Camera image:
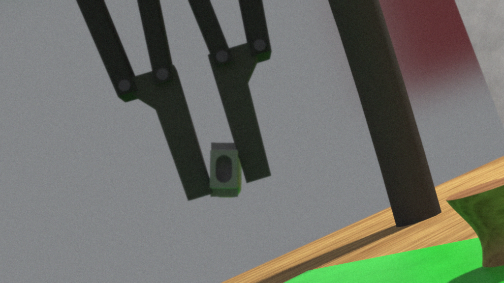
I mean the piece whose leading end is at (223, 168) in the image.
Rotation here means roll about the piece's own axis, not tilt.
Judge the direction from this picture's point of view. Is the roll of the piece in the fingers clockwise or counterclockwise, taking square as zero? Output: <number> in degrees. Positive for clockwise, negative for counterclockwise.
18

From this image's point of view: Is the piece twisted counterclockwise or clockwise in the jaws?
Clockwise

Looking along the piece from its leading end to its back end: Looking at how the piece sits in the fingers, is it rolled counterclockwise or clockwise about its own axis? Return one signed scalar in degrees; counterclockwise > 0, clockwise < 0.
-18
